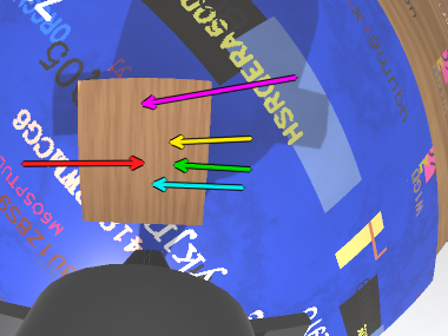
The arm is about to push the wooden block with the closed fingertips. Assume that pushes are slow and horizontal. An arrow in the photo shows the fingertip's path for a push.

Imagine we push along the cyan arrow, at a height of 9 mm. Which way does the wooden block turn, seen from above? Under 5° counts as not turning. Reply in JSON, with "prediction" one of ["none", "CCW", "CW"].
{"prediction": "CW"}

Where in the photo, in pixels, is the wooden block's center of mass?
[146, 147]

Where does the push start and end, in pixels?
From [241, 187] to [154, 184]
